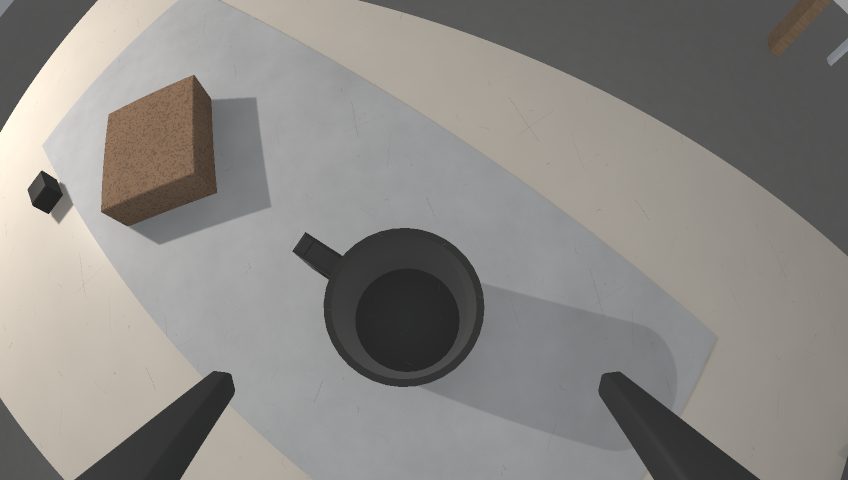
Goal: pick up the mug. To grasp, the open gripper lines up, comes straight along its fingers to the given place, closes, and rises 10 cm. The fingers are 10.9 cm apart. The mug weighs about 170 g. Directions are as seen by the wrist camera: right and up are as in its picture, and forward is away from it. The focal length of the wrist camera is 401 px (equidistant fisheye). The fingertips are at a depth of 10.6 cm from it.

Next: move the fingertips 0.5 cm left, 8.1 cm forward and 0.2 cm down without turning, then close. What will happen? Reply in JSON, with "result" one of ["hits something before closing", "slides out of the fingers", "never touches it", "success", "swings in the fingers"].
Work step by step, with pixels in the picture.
Open fingertips: [297, 330] and [522, 331]
Their height above the table: 6.1 cm
Way in: clear.
The fingers overlap it by 2.0 cm from their tips.
Width at the pads: 6.7 cm
Once gripped, the pads press on it about 20° from head-on.
Weight: about 170 g
Center of mass: [396, 309]
The pads can hold that.
Answer: {"result": "success"}

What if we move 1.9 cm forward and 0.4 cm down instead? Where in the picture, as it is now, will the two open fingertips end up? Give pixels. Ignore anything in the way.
[258, 375] and [577, 375]

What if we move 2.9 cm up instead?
[226, 285] and [606, 286]

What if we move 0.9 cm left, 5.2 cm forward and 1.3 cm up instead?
[266, 311] and [529, 313]
